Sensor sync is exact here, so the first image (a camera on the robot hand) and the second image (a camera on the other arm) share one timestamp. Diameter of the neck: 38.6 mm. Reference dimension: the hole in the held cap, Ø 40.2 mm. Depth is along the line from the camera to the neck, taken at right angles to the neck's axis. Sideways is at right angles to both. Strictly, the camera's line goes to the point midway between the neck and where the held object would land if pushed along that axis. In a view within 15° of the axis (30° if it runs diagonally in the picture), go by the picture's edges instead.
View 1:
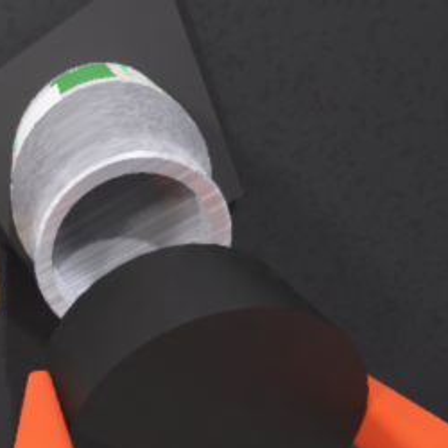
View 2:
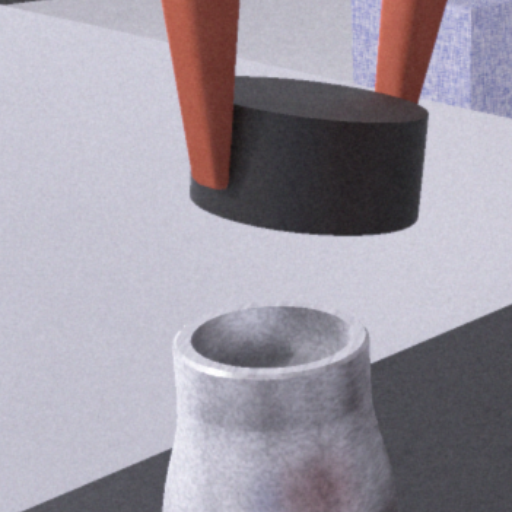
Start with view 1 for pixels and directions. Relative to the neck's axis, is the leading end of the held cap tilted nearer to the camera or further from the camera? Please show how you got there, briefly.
Leading end at (165, 365)
20 mm back along its center line: (210, 438)
If it were straight, that would be at (191, 436)
The difference has a component of 8.8 px further from the camera
At about 5.3 px/mm, that's 8.8 / 5.3 = 1.7 mm
Its tail end leans asin(1.7 / 20) = 5° that way, so its leading end points nearer to the camera
Final answer: Nearer
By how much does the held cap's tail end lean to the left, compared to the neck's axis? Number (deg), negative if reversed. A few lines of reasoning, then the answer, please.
Leading end at (165, 365)
20 mm back along its center line: (210, 438)
If it were straight, that would be at (191, 436)
The difference has a component of 16.6 px to the right
At about 7.34 px/mm, that's 16.6 / 7.34 = 2.3 mm
Its tail end leans asin(2.3 / 20) = 7° that way, so its leading end points to the left
Final answer: -7
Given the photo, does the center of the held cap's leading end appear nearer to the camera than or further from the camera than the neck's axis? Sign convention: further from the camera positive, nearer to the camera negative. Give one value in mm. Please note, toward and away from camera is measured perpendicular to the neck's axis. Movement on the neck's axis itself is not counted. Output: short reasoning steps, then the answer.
View 1: leading end at (165, 365), neck at (131, 255)
View 2: leading end at (306, 206), neck at (272, 335)
Let g be the gap along the axis, d the offset away from view 1's camera, and s the offset to the right in view 1
s ≈ -0.9 mm
In view 1 it looks 19.2 mm out along the axis: 0.39 g + 0.92 d + 0.01 s = 19.2
In view 2 it looks 24.7 mm out along the axis: 0.92 g - 0.14 d + 0.37 s = 24.7
Solving: g = 28.5 mm, d = 8.8 mm
Final answer: 8.8
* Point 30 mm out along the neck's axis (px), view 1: (157, 325)
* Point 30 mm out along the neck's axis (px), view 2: (263, 194)
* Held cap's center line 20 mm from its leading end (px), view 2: (314, 103)
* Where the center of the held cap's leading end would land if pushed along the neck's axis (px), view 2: (312, 341)
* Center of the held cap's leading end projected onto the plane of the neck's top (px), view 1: (140, 294)
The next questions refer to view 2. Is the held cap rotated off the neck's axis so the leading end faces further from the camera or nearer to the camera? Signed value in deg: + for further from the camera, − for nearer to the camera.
-4
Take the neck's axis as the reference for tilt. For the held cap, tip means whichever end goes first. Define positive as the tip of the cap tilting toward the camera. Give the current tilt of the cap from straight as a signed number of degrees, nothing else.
4
